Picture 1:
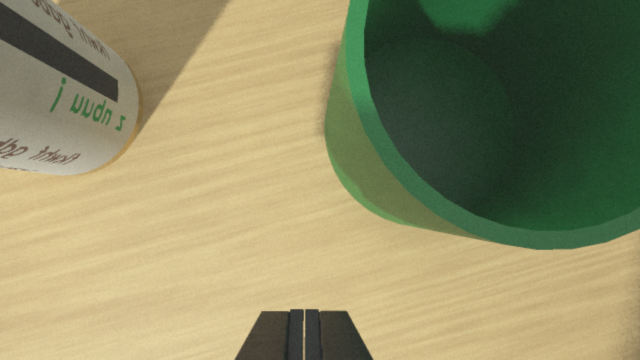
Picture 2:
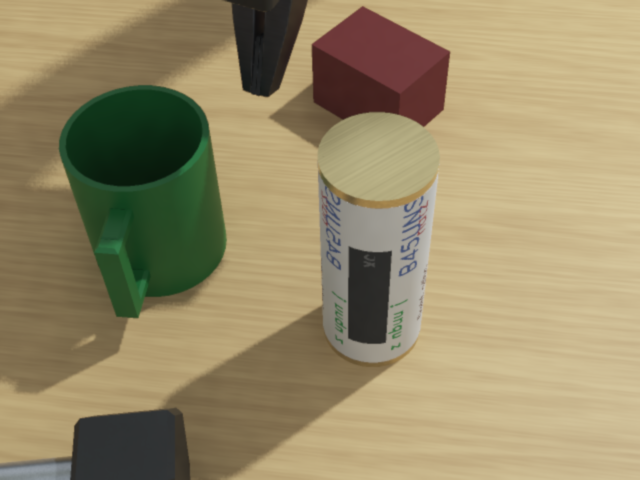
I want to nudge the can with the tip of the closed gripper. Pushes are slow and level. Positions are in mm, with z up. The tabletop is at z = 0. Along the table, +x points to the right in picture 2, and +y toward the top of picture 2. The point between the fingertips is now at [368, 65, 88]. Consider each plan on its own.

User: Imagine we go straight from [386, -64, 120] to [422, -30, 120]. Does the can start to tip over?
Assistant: Yes

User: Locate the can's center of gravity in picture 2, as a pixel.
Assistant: [374, 249]

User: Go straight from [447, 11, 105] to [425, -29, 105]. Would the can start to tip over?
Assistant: Yes.

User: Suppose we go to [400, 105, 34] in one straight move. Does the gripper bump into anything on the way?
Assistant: No

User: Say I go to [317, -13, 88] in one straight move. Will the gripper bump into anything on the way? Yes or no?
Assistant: Yes
